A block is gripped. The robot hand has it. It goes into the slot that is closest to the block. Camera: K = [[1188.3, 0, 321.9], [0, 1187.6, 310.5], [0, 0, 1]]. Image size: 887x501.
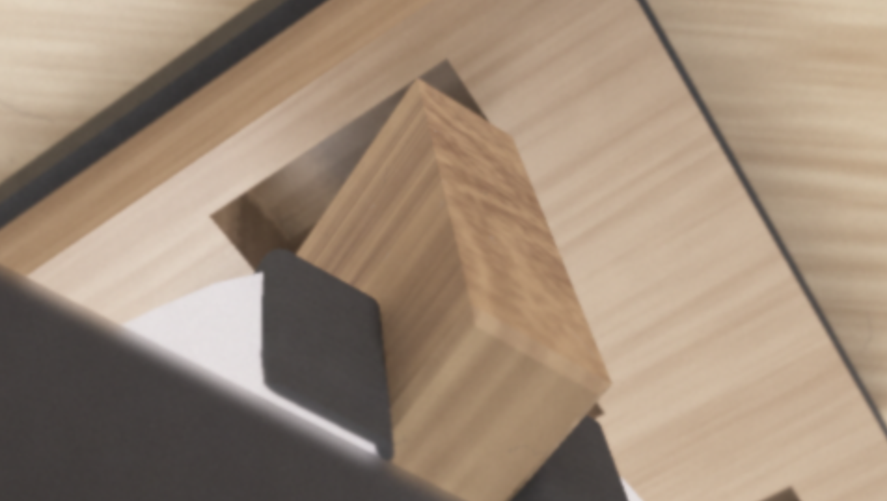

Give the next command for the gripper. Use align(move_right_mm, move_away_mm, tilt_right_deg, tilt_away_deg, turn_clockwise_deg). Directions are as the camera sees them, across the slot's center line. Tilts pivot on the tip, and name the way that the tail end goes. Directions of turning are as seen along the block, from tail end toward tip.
align(-2.4, 0.6, 0, 0, 23)
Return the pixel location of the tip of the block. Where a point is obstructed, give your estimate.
(387, 212)
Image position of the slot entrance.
(362, 192)
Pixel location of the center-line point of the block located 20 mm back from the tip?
(399, 304)
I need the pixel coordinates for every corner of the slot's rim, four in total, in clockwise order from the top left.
(208, 215), (446, 58), (520, 168), (287, 312)
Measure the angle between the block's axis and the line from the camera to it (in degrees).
25
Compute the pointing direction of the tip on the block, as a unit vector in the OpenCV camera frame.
[-0.01, -0.49, 0.87]
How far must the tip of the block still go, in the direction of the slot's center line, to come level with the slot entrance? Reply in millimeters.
8 mm
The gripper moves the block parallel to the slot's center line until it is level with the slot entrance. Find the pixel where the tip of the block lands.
(383, 184)
